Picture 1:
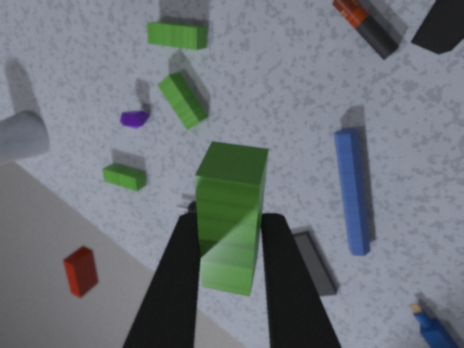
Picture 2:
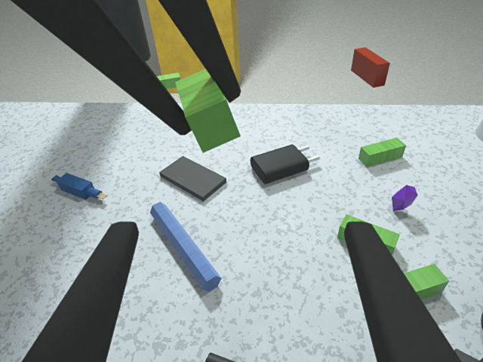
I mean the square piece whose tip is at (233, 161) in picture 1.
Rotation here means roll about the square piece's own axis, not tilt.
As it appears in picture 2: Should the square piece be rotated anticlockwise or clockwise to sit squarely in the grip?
anticlockwise
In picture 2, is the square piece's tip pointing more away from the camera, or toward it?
toward
